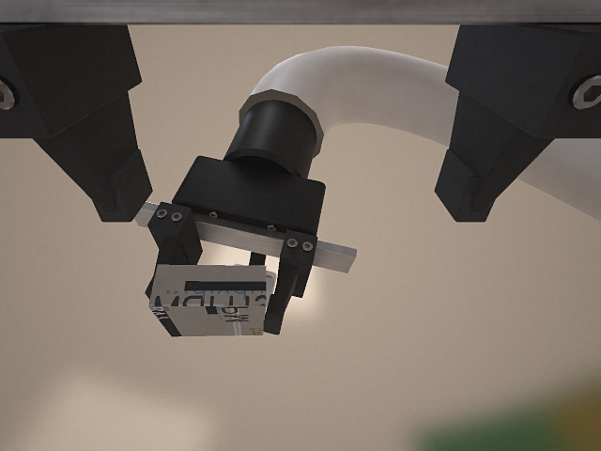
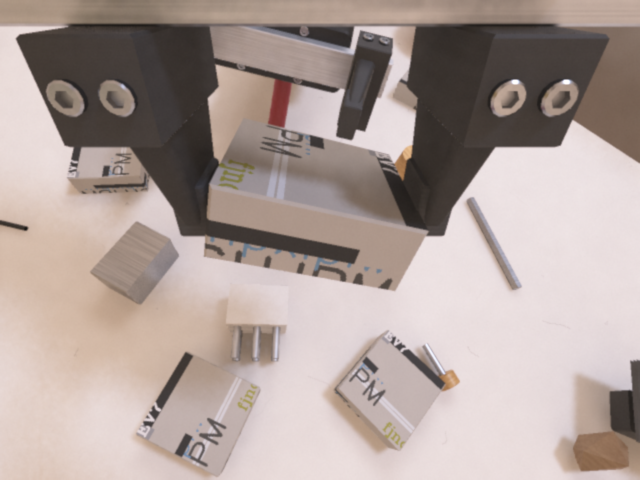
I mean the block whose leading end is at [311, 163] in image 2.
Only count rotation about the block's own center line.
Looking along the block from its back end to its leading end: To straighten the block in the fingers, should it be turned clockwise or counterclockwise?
Counterclockwise
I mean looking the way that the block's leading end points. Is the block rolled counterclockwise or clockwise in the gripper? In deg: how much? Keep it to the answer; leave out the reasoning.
14 deg clockwise
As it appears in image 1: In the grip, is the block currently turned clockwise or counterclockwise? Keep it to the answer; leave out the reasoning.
Counterclockwise
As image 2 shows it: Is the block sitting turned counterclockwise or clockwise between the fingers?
Clockwise
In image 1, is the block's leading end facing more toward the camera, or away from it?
Toward
